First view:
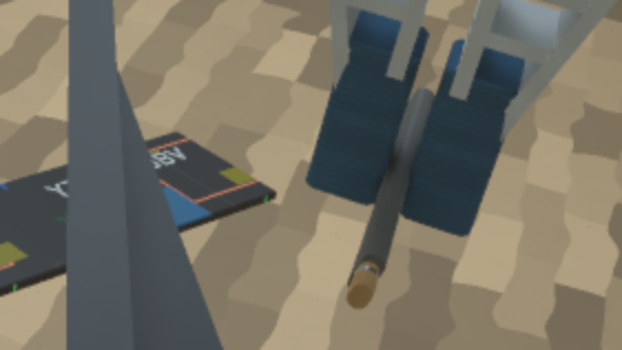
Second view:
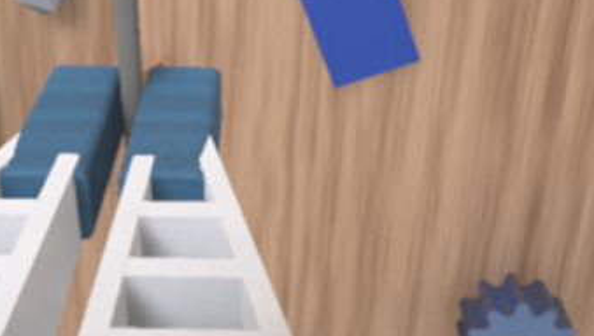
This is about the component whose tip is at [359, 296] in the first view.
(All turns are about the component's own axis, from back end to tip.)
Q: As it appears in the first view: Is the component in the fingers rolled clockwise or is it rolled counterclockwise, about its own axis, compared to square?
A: Clockwise
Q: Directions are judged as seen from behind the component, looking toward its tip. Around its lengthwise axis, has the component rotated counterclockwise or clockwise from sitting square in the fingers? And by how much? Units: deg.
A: 13° counterclockwise
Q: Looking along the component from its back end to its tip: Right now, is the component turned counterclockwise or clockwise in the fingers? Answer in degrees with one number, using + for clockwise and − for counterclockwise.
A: -13
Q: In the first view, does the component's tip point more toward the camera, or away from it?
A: Toward
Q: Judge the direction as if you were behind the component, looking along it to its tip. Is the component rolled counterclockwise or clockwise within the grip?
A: Counterclockwise
